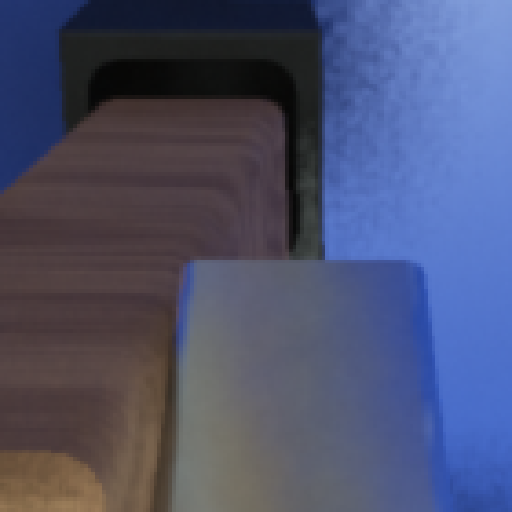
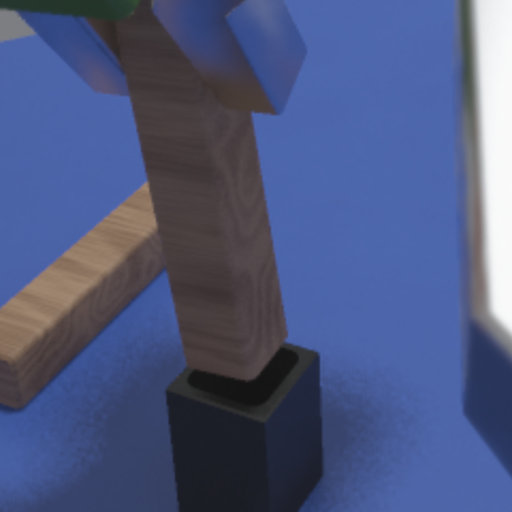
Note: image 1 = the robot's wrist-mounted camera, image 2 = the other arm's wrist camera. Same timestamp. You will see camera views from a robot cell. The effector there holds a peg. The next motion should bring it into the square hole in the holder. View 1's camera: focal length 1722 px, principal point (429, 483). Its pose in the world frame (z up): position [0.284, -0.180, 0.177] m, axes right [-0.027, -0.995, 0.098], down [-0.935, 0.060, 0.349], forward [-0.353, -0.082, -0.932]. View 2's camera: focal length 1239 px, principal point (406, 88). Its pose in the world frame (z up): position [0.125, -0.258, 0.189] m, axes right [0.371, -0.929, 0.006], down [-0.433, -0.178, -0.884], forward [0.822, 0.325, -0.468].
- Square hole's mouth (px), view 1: (195, 163)
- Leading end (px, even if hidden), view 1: (194, 191)
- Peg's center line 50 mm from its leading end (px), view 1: (44, 431)
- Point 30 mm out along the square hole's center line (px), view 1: (179, 258)
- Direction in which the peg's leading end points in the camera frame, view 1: [0.00, -0.36, 0.93]
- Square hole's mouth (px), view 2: (243, 368)
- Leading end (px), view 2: (238, 352)
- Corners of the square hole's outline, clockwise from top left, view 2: (228, 330), (304, 354), (260, 410), (180, 383)
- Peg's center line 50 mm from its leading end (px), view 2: (186, 76)
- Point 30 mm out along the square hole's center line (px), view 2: (232, 216)
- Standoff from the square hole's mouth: 4 mm
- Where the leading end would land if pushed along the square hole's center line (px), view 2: (239, 373)
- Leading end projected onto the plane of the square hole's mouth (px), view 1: (196, 180)

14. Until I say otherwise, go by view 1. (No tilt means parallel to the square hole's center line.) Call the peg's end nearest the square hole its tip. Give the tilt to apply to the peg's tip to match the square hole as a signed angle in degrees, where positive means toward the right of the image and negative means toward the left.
-6°

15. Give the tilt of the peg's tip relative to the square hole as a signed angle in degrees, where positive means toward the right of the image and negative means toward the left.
+6°

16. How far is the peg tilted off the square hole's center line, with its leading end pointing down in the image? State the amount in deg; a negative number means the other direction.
-1

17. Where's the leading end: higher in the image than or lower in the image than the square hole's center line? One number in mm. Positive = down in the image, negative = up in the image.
1
